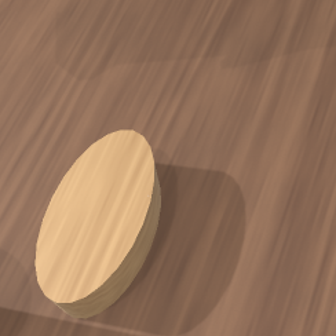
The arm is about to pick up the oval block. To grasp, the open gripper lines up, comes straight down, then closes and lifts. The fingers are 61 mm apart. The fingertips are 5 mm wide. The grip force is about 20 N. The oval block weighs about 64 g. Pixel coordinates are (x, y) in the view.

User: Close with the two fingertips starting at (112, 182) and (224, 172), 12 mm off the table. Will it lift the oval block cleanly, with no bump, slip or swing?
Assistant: No.
